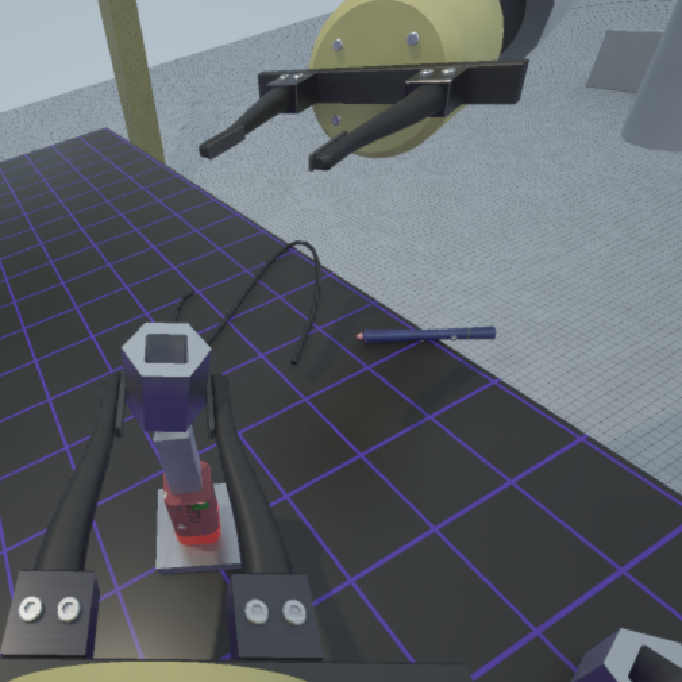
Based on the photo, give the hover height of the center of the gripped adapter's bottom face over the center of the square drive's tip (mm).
9.4
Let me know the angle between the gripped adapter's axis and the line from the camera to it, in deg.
40
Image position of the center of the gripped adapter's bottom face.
(165,404)
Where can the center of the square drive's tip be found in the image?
(170,421)
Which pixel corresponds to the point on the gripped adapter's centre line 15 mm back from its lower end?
(166,373)
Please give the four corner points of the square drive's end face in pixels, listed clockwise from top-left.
(156,411), (184,408), (185,432), (155,435)
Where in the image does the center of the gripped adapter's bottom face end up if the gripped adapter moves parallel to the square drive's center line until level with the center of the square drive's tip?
(170,421)
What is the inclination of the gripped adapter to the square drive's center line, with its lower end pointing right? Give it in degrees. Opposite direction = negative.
-10
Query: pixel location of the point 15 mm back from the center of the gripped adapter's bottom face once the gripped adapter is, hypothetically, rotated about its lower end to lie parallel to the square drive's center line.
(157,373)
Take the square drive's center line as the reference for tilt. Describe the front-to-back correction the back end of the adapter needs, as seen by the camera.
Leaning away from the camera
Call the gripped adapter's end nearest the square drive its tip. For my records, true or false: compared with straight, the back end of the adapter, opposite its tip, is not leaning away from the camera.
True
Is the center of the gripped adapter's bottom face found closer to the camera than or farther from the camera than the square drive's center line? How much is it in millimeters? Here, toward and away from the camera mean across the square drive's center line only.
0.1 mm farther
